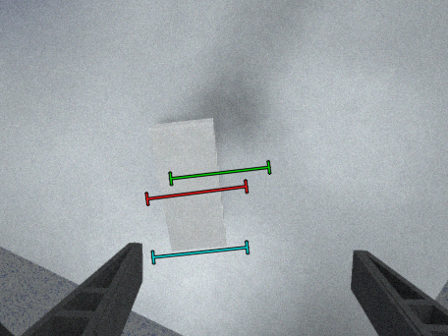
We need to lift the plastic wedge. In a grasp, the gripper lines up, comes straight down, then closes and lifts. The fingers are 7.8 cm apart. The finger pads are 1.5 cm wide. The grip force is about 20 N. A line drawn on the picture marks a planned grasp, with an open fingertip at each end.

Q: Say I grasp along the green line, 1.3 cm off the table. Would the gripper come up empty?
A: Yes.
